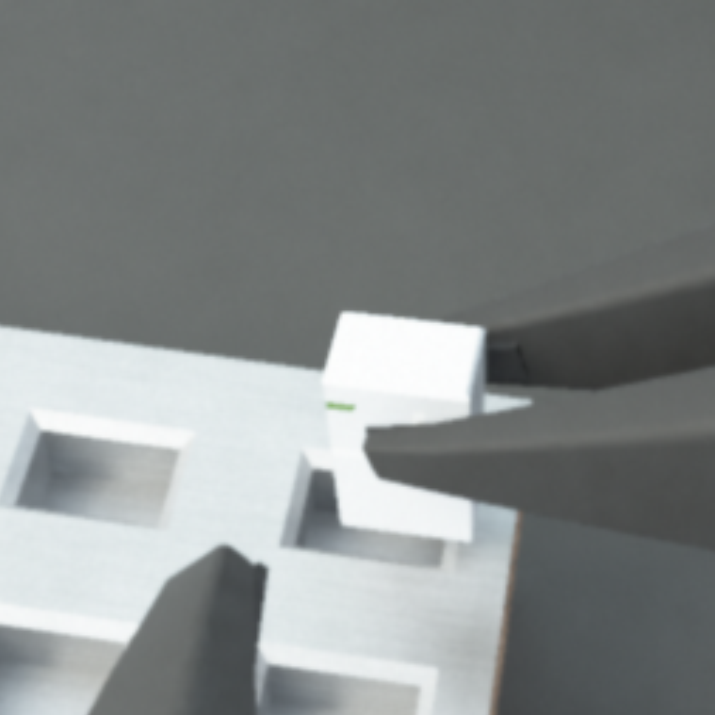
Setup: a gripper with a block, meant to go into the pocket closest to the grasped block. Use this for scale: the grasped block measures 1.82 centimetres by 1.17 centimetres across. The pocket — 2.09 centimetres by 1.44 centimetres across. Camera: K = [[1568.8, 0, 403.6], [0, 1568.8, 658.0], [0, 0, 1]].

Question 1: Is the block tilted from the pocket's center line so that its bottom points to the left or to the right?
Right
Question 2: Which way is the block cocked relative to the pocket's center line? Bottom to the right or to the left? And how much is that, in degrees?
Right, 5 deg
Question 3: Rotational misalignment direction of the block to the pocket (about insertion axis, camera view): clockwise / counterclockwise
clockwise
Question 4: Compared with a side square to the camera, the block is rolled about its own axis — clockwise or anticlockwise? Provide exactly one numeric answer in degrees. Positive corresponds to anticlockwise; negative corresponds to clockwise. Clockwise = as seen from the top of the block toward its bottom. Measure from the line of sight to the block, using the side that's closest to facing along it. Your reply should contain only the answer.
-14
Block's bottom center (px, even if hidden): (414, 501)
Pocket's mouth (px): (376, 508)
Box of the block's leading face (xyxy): [347, 465, 479, 539]
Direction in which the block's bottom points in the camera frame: [0.04, 0.51, 0.86]
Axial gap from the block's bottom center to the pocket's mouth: 3 mm
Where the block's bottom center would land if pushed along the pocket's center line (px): (413, 513)
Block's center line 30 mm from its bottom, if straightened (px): (424, 354)
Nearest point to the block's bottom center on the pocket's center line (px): (376, 496)
